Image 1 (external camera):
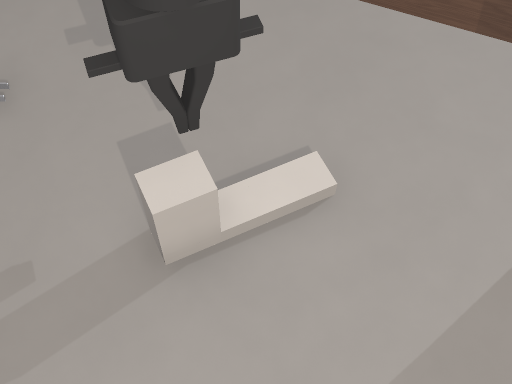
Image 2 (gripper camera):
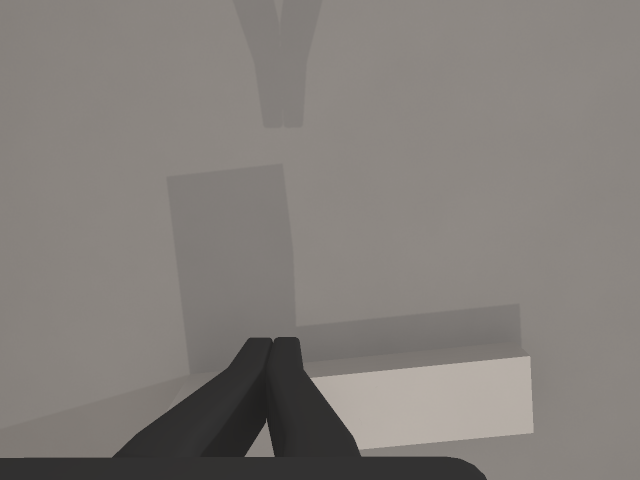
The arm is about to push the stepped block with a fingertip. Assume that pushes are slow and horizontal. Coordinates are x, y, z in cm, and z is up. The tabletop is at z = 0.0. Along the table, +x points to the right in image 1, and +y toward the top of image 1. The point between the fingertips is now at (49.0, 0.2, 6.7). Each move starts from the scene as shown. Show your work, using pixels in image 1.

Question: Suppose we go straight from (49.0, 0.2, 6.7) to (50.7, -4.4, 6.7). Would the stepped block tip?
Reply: Center of mass: (210, 205)
Path: (186, 122) to (208, 181)
The push is 6.7 cm up, and the edge of the base is 1.6 cm past the center of mass.
Tipping takes table friction over about 0.2, and most tables have more.
Answer: Yes

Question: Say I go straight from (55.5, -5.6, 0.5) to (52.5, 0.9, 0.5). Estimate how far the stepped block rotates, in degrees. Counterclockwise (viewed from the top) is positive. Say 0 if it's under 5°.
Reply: Center of mass: (210, 205)
Path: (280, 241) to (238, 165)
Looking along the push, its line passes 3.8 cm right of the center of mass.
Pushing on the right turns it counterclockwise.
Answer: 48
